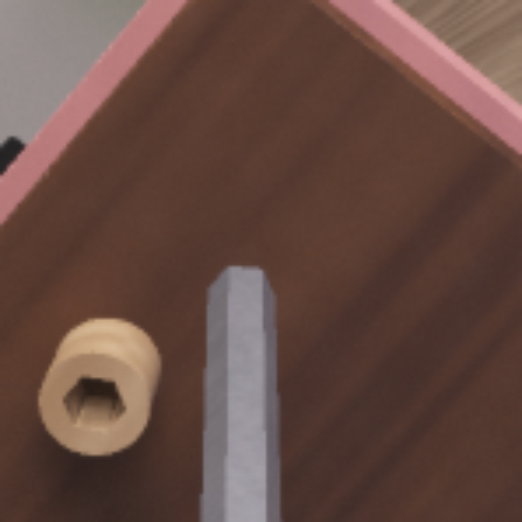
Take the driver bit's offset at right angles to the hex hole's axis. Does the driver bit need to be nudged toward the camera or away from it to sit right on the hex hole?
Away from it

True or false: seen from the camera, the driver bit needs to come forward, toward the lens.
False

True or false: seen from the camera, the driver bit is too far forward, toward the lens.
True

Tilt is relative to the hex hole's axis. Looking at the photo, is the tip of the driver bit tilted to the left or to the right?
To the left.

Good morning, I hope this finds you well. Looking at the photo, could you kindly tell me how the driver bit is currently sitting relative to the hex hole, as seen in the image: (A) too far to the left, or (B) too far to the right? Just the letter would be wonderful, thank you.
B

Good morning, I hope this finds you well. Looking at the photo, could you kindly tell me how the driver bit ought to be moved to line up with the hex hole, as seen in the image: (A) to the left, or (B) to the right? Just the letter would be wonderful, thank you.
A

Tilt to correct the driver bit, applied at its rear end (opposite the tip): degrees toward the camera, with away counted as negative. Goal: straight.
8.9°

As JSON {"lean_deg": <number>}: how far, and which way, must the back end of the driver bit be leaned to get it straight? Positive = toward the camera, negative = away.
{"lean_deg": 8.9}

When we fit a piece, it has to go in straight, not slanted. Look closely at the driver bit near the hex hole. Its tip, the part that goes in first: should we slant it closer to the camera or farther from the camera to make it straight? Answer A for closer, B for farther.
B
